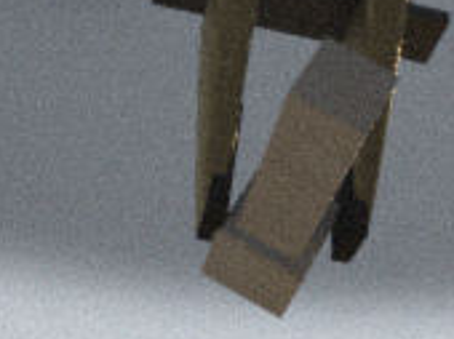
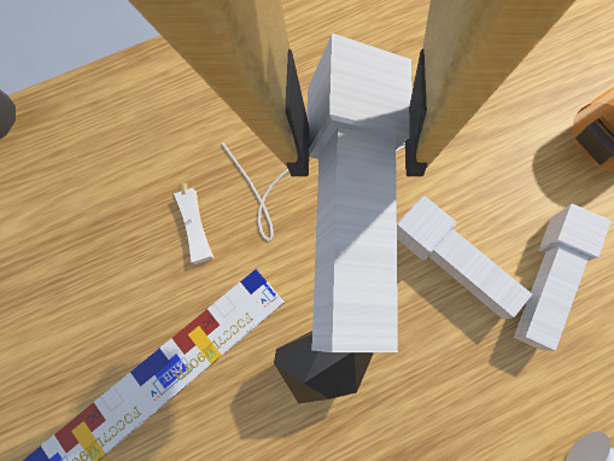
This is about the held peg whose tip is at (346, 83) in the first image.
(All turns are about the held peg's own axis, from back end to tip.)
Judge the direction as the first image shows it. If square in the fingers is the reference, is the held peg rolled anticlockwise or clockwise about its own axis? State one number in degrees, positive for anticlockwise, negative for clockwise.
-22.9
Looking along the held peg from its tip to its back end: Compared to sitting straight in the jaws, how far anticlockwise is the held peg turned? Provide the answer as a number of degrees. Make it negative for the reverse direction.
-22.9
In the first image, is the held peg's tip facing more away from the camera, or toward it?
toward
